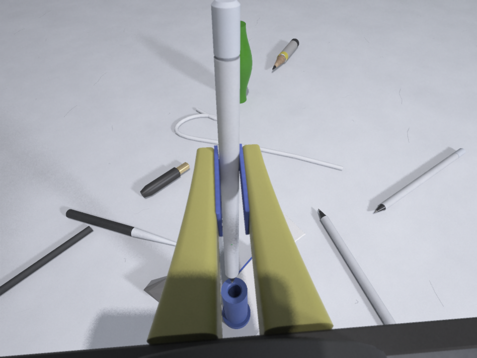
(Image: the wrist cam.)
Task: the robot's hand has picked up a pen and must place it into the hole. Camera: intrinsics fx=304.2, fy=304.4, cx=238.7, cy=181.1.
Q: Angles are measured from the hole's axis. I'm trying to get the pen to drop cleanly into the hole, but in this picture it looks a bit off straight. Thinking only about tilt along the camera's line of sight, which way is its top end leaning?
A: Away from the camera

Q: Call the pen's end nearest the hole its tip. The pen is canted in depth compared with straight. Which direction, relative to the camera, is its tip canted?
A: Toward the camera

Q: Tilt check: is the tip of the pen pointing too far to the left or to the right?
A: left

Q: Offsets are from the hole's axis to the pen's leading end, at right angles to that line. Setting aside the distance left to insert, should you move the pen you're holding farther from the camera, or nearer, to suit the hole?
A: Nearer
